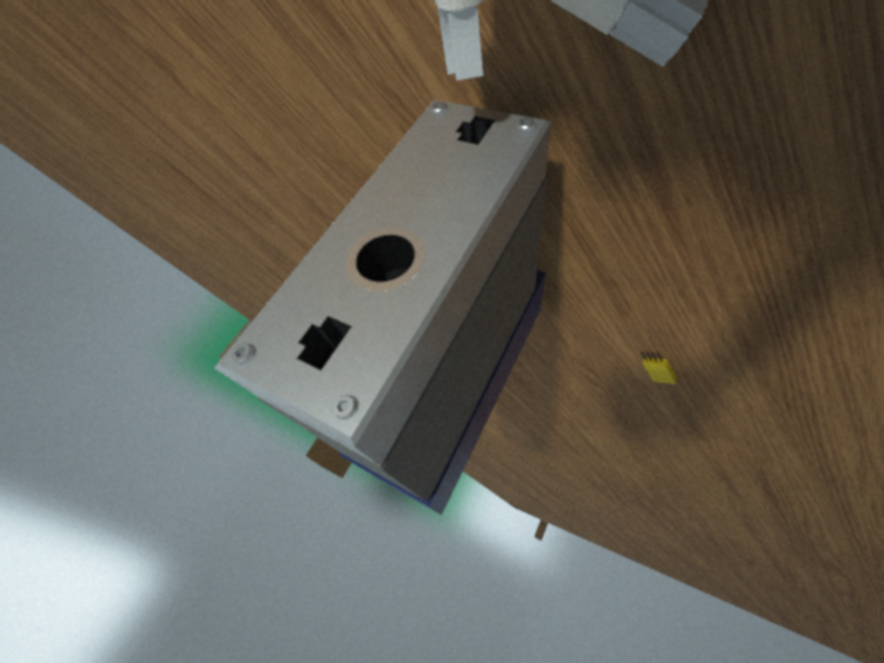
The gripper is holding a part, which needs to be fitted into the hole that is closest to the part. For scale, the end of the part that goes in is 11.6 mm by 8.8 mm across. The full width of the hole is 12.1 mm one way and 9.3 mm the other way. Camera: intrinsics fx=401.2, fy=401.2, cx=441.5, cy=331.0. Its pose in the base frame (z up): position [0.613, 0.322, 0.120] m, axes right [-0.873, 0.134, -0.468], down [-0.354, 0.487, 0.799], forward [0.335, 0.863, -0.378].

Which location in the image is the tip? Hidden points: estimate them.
[469, 65]

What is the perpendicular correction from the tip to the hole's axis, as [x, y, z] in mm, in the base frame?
[-0.9, 0.0, 0.1]

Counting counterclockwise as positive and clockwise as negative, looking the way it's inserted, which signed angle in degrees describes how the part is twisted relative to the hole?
27.9°

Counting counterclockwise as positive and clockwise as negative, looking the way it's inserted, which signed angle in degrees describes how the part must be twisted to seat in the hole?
-27.9°

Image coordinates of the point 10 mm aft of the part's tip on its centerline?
[464, 21]

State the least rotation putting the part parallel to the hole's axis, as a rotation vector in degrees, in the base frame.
[1, 0, -2]

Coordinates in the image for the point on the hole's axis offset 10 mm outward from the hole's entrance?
[474, 96]

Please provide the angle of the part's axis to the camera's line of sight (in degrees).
62.3°

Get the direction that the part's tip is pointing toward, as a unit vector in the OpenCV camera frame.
[0.17, 0.48, 0.86]

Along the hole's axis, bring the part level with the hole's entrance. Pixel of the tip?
[473, 129]

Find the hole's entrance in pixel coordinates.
[476, 130]

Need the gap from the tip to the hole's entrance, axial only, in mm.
18 mm
